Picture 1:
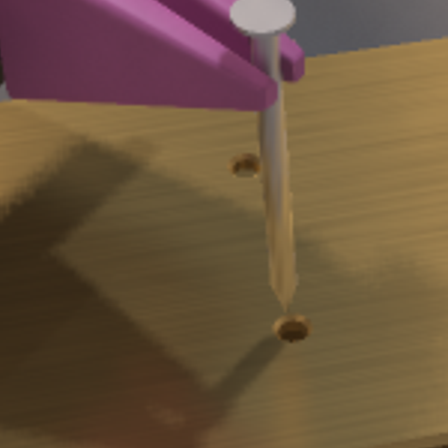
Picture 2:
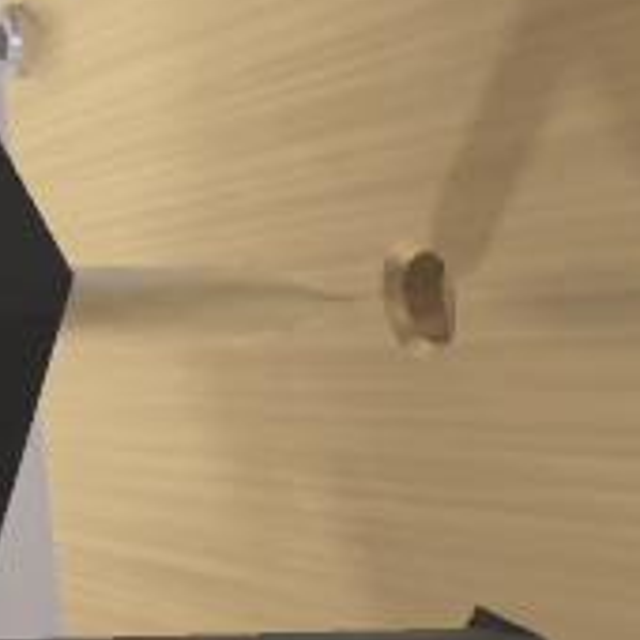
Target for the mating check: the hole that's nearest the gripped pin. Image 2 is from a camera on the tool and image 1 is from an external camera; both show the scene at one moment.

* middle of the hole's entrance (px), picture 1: [292, 328]
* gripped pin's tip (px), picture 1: [286, 310]
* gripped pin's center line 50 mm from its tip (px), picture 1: [267, 81]
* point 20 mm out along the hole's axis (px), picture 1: [287, 243]
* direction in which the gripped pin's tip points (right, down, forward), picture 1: [-0.04, 0.67, 0.74]
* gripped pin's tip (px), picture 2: [354, 301]
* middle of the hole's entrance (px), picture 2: [417, 297]
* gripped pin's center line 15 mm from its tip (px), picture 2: [94, 305]
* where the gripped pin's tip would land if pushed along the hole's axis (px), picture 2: [428, 300]
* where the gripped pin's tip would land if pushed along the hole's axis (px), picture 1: [287, 328]

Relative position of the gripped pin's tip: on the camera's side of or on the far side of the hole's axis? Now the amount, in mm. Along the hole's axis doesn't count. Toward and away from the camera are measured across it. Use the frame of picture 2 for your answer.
camera's side, 0.9 mm

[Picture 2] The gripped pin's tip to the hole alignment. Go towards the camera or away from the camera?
away

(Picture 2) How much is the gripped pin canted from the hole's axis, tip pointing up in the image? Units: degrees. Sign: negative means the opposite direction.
0
